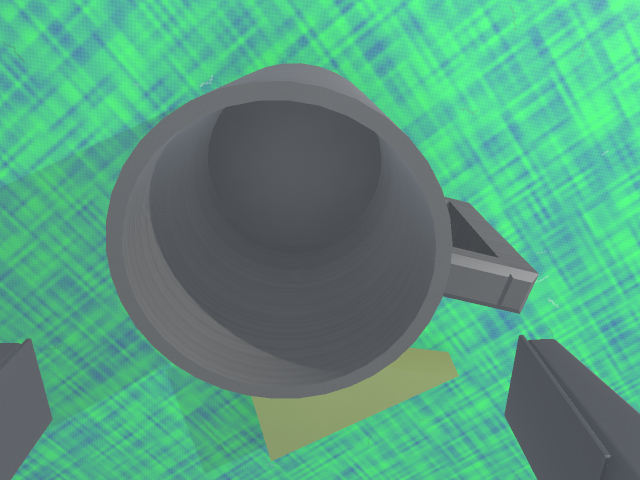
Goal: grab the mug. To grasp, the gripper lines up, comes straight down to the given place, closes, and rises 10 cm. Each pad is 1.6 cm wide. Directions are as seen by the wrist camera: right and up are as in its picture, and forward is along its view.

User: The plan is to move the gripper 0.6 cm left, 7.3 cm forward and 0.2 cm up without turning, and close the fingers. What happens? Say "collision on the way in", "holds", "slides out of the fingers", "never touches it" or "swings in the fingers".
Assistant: slides out of the fingers
